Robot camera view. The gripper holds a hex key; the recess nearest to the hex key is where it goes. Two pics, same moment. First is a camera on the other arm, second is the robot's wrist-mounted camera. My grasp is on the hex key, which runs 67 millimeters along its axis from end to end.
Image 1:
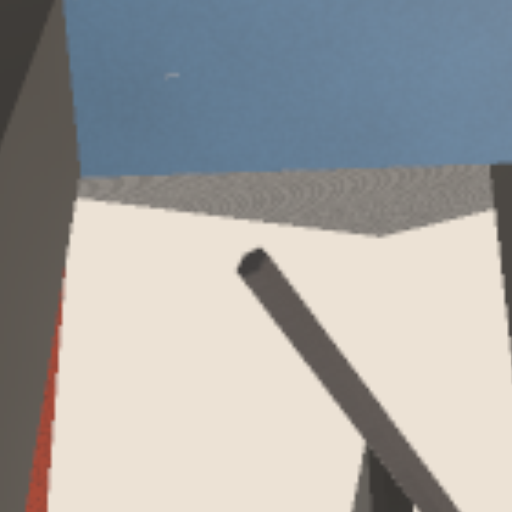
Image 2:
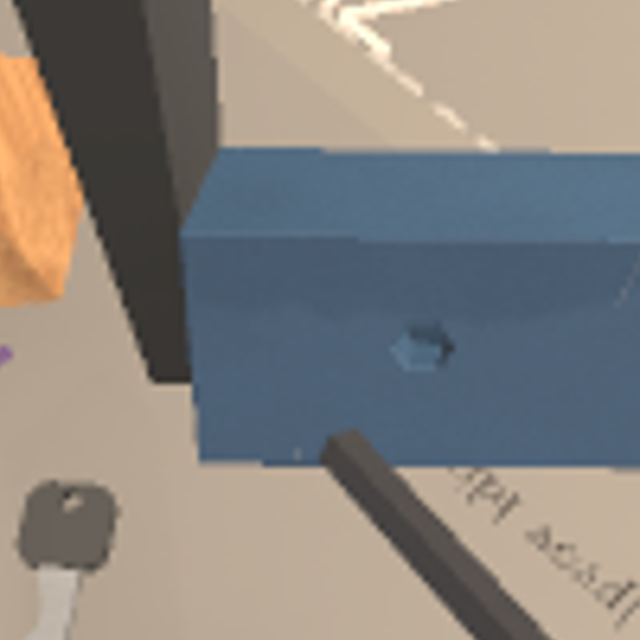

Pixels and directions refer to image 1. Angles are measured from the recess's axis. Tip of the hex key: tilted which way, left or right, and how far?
28.9° to the left
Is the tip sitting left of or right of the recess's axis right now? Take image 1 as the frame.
Left
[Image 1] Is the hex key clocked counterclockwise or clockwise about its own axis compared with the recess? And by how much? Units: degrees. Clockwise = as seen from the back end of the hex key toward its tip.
Hard to tell from this view: probably between 23.0 degrees clockwise and 11.0 degrees counterclockwise. A closer look or another angle would help.
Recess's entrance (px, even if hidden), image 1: [288, 107]
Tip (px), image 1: [251, 261]
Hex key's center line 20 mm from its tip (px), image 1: [335, 372]
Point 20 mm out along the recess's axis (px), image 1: [293, 250]
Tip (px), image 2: [342, 451]
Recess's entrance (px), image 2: [423, 347]
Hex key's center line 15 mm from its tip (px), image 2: [419, 536]
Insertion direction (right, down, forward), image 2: [-0.02, -0.43, 0.90]
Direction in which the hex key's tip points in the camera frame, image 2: [-0.50, -0.38, 0.77]
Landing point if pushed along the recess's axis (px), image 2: [368, 341]
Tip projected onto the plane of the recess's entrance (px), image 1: [244, 112]
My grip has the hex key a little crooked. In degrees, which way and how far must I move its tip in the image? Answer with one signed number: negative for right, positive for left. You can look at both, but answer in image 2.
-28.4°
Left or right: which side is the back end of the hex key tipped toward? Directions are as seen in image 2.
Right
